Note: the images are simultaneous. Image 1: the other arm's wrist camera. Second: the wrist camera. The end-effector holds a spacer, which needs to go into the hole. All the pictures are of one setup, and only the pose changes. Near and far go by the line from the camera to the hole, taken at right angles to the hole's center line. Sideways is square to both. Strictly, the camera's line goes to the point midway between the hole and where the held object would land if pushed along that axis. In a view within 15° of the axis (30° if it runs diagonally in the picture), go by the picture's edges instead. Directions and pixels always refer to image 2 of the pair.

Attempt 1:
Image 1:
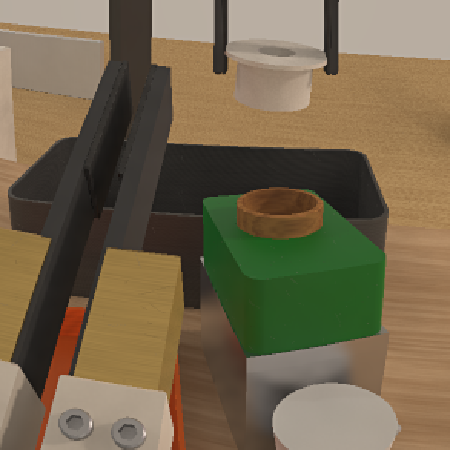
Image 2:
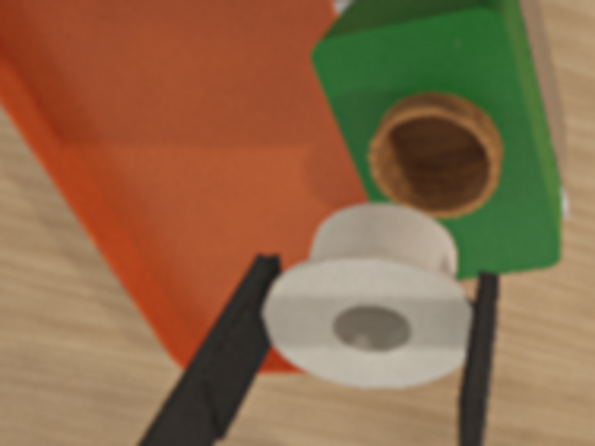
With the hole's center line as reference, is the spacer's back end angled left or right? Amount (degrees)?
right, 7°

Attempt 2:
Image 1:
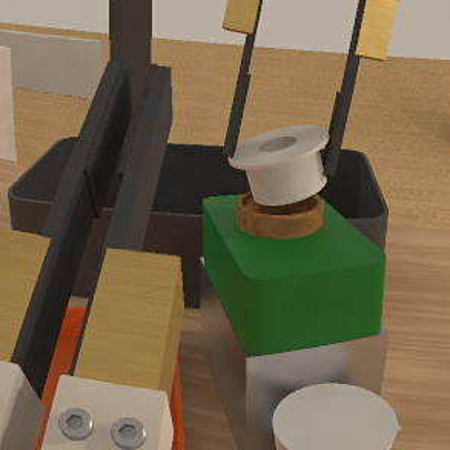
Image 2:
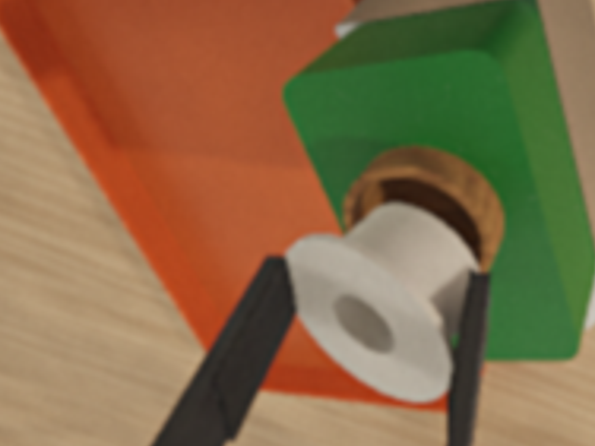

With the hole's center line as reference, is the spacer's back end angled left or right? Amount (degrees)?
left, 12°

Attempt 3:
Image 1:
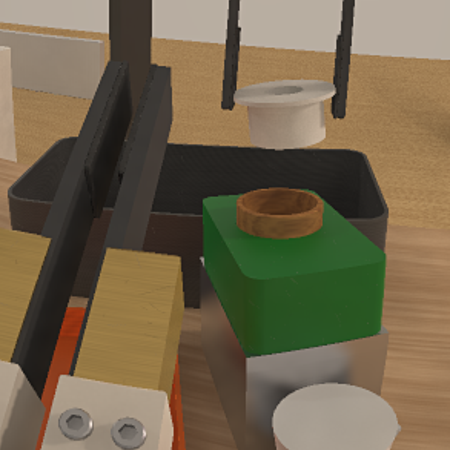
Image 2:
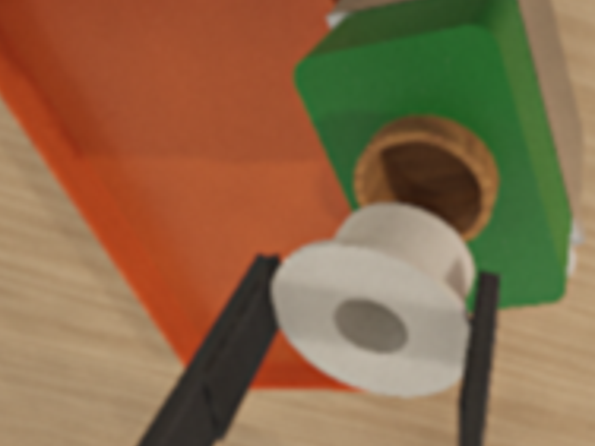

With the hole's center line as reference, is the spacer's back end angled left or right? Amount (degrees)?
left, 4°

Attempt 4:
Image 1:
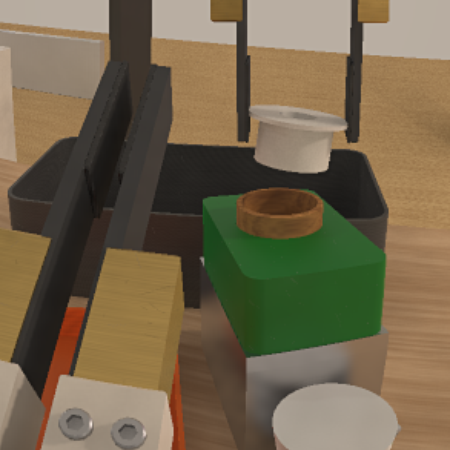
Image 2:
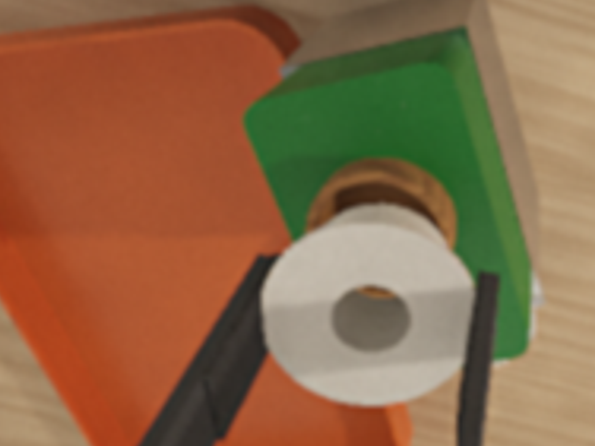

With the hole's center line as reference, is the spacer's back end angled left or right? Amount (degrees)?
right, 6°

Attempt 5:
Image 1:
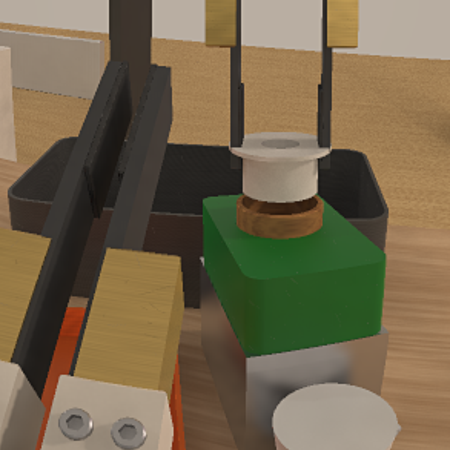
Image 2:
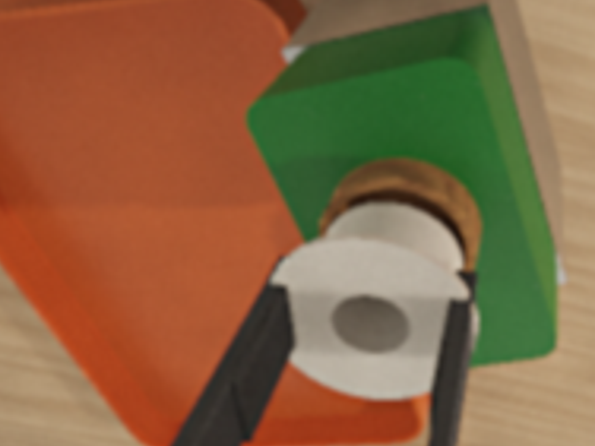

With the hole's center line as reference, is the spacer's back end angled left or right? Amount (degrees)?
0°
